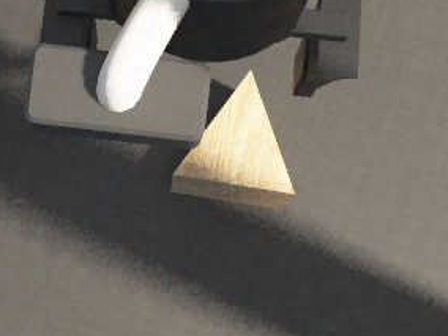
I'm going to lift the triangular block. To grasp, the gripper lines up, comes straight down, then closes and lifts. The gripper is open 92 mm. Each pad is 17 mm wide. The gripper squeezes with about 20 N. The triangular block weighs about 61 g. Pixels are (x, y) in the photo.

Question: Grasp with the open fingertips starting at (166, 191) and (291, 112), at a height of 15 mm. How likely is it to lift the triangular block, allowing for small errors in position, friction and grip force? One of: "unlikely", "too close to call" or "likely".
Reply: likely
